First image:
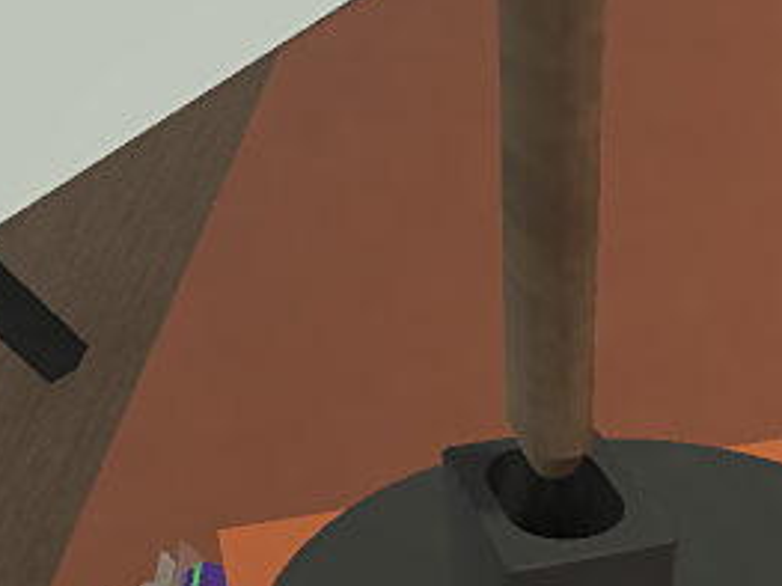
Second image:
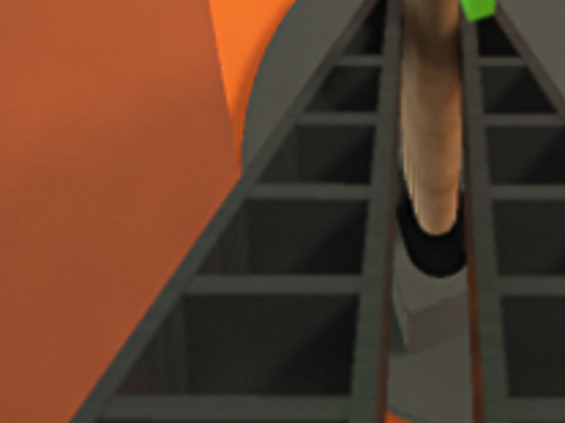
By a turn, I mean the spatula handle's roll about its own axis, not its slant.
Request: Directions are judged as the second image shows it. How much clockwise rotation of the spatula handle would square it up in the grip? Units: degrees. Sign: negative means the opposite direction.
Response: 19
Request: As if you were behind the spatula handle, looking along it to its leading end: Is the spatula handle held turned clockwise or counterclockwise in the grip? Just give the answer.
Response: counterclockwise
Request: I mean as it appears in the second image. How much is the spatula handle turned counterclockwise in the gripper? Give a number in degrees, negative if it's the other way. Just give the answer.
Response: 19
